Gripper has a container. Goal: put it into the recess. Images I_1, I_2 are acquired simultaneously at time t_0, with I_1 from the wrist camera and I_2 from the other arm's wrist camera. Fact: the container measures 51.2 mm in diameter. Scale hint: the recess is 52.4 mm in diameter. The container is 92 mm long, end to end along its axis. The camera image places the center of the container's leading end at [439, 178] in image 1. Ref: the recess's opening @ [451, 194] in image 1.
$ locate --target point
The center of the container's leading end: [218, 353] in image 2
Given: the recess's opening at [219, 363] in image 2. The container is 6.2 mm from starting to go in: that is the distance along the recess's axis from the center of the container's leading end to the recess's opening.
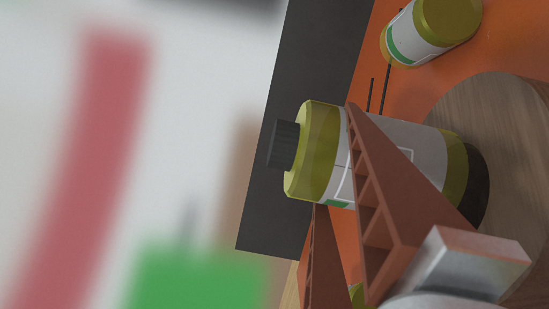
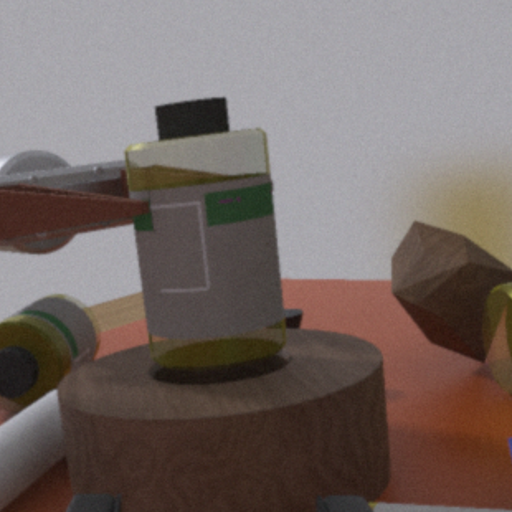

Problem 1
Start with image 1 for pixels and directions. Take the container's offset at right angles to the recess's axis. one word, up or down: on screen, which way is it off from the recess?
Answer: up
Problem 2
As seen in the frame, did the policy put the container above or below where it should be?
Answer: Above
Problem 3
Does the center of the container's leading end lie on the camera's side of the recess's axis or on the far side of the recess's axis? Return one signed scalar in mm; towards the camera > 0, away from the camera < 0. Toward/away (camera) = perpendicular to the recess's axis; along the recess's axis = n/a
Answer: -3.4
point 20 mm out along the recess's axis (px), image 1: [415, 187]
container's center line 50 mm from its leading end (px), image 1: [350, 159]
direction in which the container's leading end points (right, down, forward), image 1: [0.98, 0.20, 0.08]
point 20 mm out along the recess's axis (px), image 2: [213, 313]
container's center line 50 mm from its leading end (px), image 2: [203, 220]
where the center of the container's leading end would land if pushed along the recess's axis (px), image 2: [220, 368]
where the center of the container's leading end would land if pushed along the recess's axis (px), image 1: [450, 180]
